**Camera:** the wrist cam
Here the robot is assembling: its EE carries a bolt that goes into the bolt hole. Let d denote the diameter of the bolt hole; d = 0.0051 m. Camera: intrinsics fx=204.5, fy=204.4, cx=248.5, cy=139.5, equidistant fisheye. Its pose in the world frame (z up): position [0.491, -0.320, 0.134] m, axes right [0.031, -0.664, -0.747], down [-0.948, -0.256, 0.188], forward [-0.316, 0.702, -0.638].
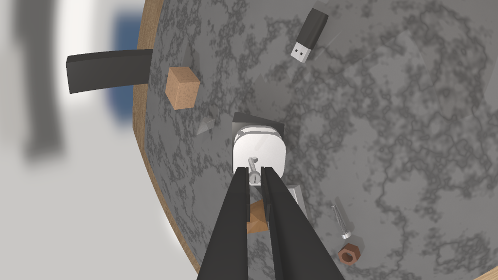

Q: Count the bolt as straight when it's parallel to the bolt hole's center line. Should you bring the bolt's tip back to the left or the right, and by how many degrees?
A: The right, 3.4°
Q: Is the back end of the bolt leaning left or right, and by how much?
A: Right, 3.4°
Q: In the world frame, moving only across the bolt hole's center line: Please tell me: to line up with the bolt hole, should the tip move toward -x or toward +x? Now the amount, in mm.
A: -x, 2 mm
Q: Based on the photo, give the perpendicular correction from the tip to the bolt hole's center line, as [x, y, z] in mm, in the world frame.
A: [-1.8, -2.1, -2.4]
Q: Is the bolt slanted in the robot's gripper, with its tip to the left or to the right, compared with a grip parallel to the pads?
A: left
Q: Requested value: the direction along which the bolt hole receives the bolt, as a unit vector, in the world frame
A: [0.00, 0.76, -0.65]
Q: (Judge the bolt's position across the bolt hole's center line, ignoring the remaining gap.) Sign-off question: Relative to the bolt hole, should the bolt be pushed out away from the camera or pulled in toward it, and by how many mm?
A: Out away from the camera, 2 mm
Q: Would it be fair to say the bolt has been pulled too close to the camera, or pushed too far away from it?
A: pulled
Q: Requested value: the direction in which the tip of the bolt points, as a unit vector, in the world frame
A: [0.00, 0.80, -0.60]
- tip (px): [250, 159]
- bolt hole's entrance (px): [254, 159]
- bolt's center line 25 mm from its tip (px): [254, 175]
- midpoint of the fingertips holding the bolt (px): [254, 174]
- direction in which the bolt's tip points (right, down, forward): [-0.08, -0.31, 0.95]
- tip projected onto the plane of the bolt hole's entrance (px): [250, 157]
